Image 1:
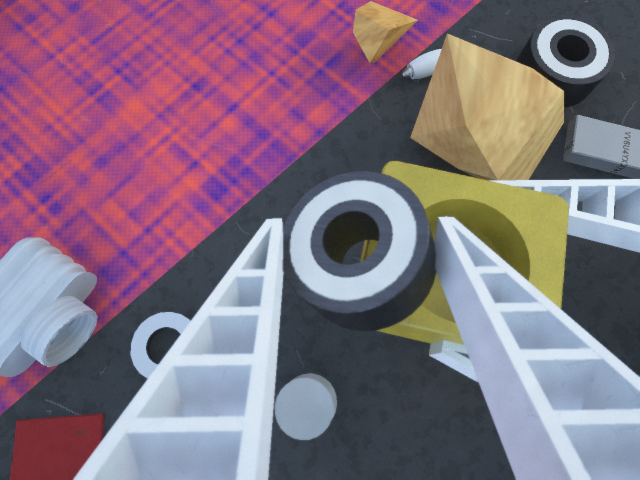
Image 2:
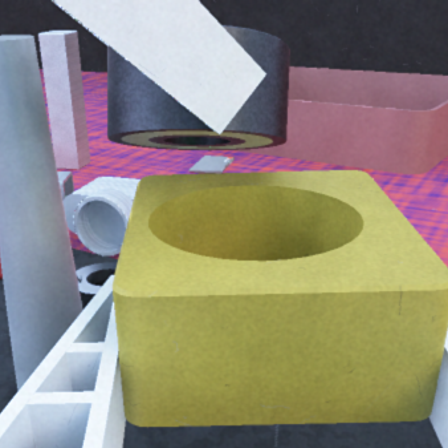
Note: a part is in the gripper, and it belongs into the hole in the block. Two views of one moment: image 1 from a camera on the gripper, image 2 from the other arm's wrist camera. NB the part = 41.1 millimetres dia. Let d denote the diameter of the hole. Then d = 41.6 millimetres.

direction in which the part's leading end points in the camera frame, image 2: [-0.02, 0.99, 0.16]

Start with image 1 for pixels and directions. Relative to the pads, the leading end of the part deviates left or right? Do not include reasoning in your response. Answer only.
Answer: right

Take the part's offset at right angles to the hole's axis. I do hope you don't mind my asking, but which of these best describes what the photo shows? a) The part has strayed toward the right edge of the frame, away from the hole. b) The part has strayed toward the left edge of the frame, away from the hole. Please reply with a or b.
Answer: b

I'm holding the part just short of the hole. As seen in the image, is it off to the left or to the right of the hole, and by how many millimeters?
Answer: To the left, 32 mm
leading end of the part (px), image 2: x=197, y=141
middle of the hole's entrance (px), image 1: x=465, y=259
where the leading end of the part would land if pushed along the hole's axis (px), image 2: x=197, y=174

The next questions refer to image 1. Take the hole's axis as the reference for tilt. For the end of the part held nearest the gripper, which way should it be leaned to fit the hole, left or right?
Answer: right

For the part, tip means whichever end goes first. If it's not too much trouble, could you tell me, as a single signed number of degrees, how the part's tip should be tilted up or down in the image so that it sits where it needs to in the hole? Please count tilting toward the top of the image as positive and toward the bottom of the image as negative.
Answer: +7°

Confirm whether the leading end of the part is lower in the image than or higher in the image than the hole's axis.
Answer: lower
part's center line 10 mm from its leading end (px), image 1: x=359, y=251
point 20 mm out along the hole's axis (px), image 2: x=256, y=111
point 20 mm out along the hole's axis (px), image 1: x=486, y=240
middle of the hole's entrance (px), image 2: x=254, y=217
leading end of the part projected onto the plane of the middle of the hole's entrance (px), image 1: x=364, y=269
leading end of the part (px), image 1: x=367, y=263
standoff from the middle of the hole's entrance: 8 mm

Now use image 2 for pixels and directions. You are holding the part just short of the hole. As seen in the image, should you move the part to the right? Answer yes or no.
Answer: Yes

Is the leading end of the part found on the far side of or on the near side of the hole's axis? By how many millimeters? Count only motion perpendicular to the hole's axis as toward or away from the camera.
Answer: far side, 30 mm
